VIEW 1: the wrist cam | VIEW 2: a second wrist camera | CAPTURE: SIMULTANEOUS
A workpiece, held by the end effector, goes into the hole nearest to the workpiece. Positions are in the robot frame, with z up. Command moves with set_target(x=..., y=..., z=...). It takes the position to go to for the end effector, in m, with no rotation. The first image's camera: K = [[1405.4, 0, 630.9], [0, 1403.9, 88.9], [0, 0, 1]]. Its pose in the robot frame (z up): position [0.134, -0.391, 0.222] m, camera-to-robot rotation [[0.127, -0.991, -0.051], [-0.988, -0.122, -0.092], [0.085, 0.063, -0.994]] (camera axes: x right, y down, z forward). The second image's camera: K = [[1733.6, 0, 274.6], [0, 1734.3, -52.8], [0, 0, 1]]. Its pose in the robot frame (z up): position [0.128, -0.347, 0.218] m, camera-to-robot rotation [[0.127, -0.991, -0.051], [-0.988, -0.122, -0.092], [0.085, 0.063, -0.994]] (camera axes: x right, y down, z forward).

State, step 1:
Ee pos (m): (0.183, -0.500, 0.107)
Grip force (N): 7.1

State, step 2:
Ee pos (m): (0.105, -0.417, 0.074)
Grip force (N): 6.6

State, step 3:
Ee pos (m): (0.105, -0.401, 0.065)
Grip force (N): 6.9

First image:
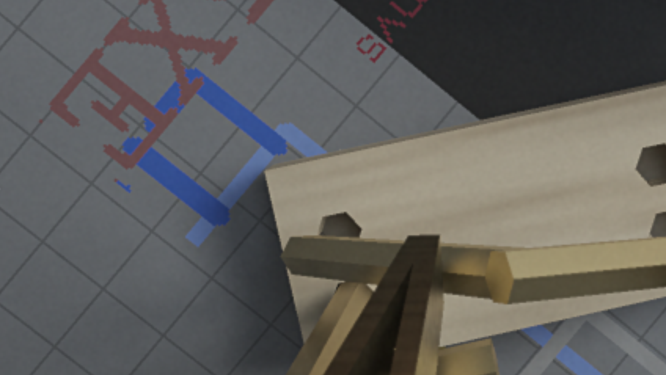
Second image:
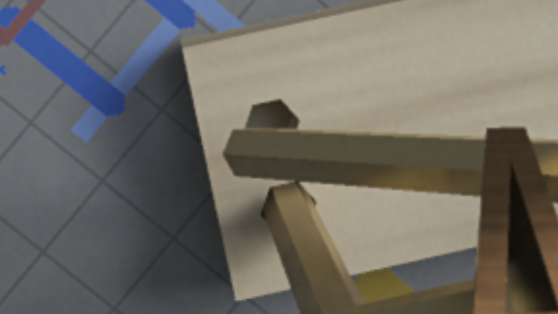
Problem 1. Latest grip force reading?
6.9 N
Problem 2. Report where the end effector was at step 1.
(0.183, -0.500, 0.107)
